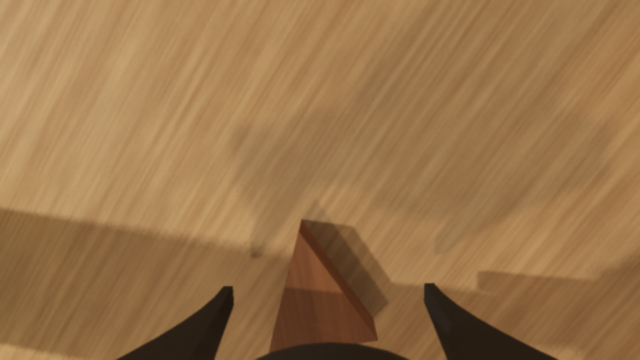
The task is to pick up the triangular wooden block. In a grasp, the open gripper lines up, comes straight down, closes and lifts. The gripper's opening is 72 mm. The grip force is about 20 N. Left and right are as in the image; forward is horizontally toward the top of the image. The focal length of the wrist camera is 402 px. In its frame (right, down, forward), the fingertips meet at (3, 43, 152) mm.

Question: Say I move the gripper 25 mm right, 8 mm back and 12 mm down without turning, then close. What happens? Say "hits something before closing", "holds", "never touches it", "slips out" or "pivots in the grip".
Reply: hits something before closing

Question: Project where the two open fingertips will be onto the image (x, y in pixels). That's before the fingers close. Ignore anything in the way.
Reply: (301, 299) and (477, 296)

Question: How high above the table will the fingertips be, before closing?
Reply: 7 mm
